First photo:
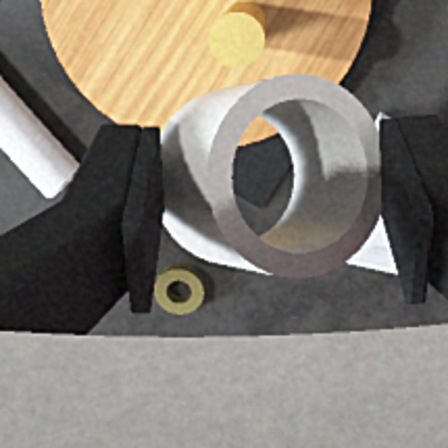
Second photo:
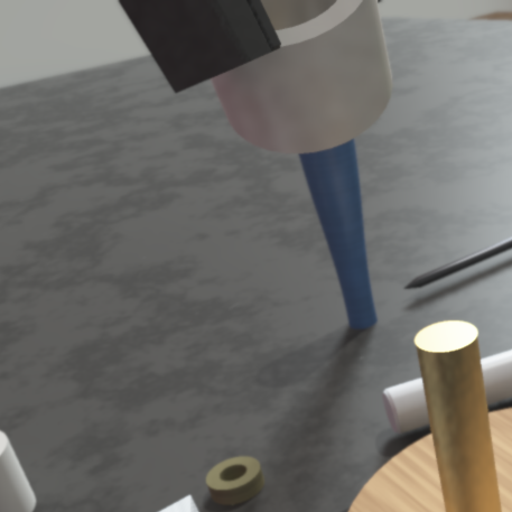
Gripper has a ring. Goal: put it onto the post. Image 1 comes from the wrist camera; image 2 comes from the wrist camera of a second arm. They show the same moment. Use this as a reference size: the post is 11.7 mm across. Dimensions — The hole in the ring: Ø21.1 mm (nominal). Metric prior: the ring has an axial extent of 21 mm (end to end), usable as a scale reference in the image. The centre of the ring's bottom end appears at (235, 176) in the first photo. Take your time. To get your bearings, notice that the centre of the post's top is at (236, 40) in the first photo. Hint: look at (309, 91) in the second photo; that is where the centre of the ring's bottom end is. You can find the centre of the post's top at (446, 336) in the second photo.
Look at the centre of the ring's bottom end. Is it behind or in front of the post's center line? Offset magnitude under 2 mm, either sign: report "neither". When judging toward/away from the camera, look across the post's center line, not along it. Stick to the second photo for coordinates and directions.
behind
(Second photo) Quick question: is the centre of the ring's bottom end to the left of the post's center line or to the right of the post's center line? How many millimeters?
left, 15.8 mm
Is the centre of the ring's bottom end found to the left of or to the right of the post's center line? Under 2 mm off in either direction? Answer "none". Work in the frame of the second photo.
left
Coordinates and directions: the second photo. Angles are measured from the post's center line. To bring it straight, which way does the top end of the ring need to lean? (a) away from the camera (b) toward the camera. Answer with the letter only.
a
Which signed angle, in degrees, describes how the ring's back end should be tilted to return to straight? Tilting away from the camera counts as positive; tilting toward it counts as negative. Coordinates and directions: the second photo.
+31°
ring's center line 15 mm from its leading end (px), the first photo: (281, 176)
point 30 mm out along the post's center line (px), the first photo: (230, 55)
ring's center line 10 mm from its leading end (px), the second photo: (293, 43)
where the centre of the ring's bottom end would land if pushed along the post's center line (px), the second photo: (360, 333)
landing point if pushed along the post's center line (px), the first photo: (244, 122)
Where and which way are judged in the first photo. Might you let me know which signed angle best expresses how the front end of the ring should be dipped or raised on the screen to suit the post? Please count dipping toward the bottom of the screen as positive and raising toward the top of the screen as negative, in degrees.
-13°
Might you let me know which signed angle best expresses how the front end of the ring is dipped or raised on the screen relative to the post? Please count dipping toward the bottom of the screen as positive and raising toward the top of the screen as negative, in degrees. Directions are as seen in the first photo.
+13°
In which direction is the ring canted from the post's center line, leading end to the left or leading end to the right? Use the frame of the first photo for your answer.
left
